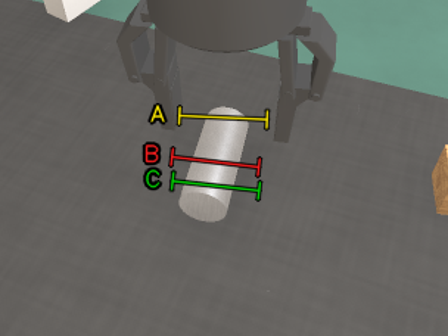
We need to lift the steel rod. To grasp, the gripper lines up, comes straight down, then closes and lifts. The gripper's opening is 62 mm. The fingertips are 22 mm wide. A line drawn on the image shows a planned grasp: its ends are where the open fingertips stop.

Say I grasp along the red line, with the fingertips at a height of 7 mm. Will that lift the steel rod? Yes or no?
Yes
